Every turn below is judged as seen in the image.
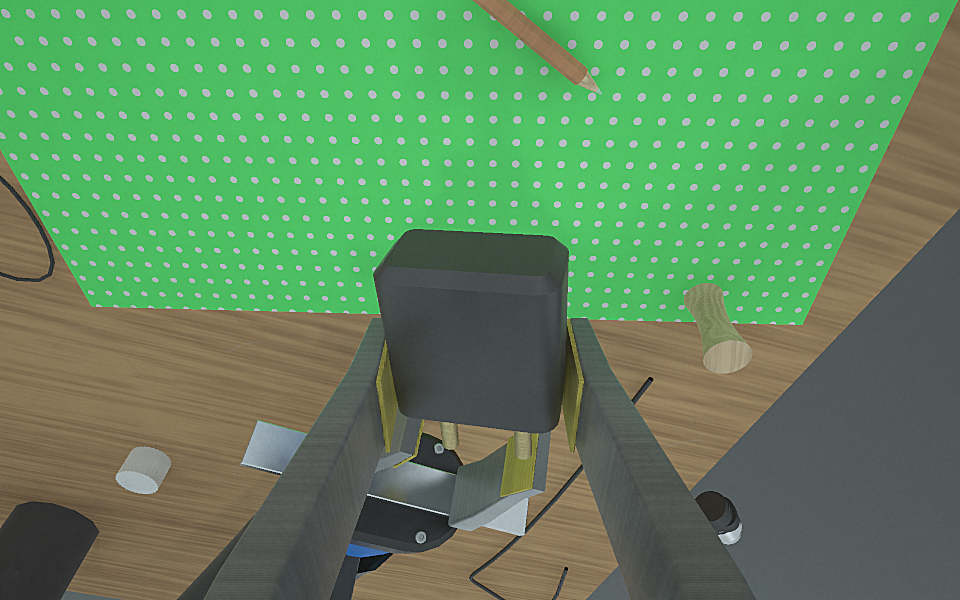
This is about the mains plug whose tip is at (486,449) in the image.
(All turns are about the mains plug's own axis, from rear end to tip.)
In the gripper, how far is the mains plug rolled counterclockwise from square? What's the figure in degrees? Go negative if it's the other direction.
-13

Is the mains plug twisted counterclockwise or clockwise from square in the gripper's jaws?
clockwise
